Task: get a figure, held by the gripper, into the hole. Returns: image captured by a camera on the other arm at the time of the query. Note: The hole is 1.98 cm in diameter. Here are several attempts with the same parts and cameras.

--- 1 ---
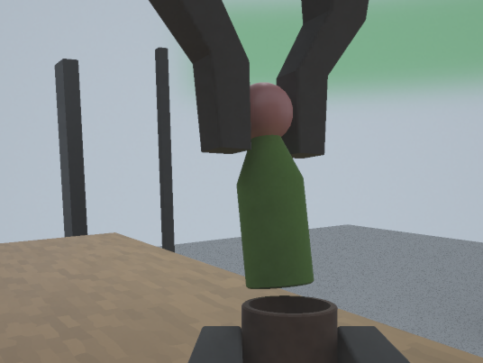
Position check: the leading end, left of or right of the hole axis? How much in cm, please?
left, 0.2 cm
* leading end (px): (280, 285)

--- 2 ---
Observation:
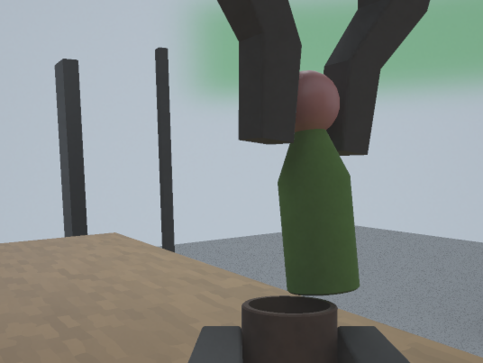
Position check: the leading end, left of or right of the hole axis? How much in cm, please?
right, 0.8 cm
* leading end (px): (323, 289)

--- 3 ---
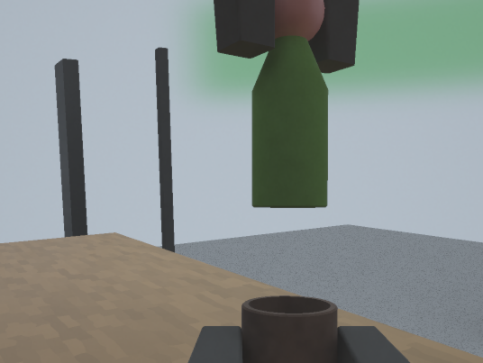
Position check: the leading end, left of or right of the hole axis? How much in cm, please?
0.0 cm
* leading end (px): (289, 207)
